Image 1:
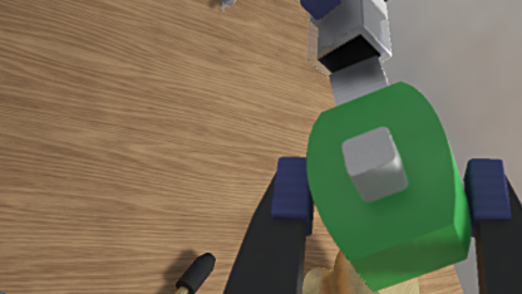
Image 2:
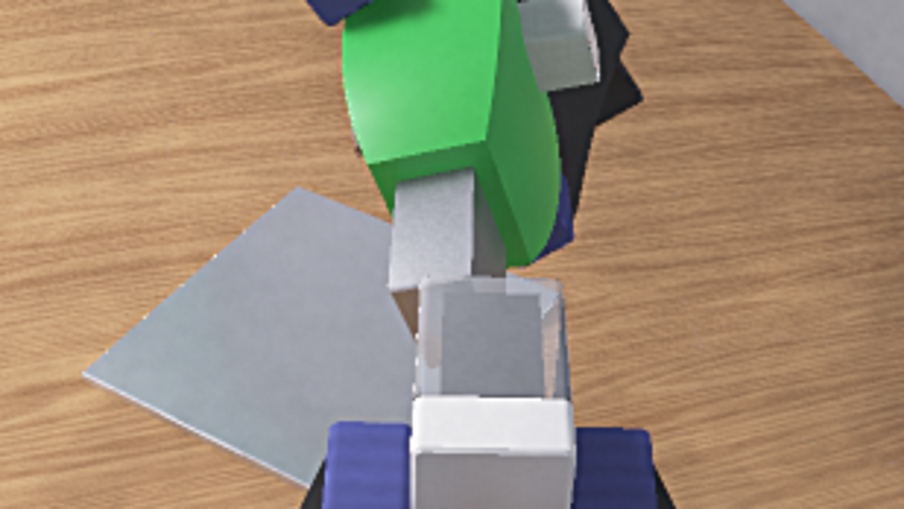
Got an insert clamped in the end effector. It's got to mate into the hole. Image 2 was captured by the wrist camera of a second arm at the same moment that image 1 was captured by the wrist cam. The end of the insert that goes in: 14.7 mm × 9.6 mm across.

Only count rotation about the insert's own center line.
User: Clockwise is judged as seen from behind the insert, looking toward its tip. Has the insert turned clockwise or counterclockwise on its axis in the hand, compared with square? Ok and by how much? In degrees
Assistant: 19° counterclockwise
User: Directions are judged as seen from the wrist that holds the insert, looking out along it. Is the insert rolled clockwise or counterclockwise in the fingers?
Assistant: counterclockwise
